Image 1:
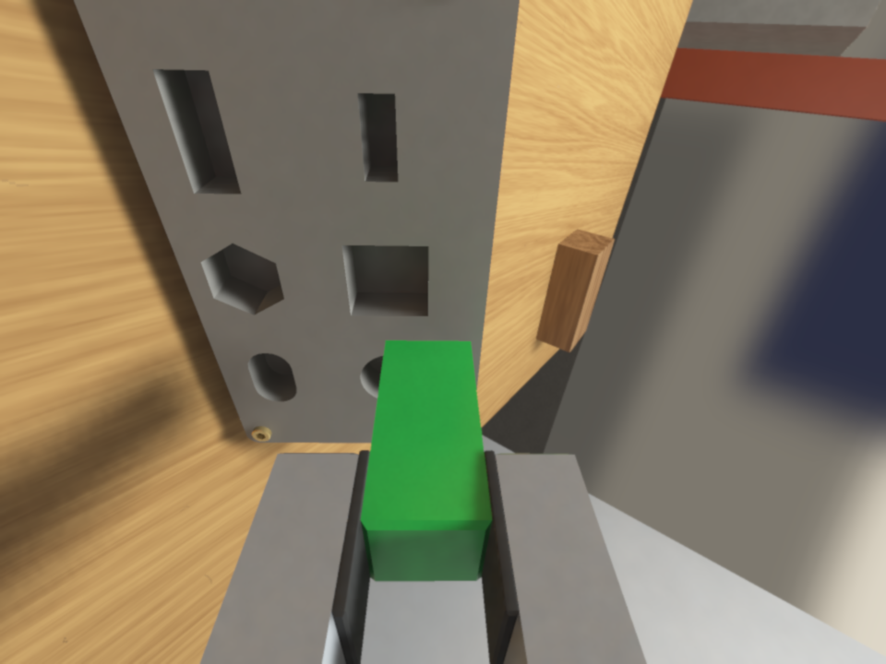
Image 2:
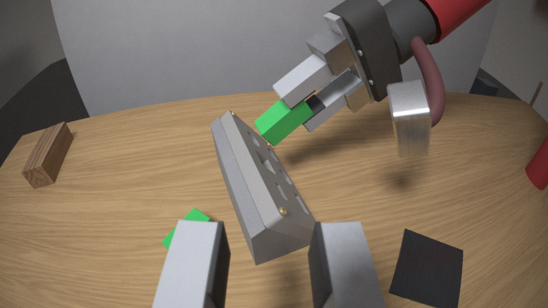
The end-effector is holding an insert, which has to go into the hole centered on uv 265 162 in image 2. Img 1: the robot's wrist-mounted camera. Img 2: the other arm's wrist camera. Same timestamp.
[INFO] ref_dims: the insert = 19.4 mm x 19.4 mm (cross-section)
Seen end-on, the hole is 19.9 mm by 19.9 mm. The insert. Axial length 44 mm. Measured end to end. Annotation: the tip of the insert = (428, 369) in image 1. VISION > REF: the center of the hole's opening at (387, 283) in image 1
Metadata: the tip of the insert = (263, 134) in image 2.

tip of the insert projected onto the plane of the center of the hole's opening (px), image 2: (252, 144)
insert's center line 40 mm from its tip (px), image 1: (426, 532)
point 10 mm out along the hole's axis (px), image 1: (383, 306)
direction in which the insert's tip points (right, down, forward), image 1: [-0.01, -0.60, 0.80]
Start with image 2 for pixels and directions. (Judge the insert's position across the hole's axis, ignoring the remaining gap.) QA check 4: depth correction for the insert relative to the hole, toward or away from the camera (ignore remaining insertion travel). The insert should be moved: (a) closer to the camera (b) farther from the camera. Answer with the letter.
a
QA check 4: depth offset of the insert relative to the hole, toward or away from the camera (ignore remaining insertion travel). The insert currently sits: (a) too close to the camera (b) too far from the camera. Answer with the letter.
b
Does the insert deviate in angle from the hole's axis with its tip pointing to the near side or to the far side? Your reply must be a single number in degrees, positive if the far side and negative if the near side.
0
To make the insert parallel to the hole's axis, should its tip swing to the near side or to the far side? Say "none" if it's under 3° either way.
none
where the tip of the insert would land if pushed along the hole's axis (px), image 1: (428, 335)
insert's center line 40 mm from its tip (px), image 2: (299, 104)
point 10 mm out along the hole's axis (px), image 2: (274, 154)
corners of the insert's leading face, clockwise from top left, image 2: (254, 123), (265, 133), (272, 145), (261, 135)
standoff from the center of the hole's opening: 13.1 mm
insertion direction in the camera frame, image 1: [-0.01, -0.60, 0.80]
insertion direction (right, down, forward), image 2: [-0.76, 0.63, 0.18]
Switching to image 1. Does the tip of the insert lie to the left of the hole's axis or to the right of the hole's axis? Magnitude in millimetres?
right, 11.4 mm
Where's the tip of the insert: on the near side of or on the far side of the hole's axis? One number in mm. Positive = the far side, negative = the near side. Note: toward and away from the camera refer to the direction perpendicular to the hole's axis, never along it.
+15.4
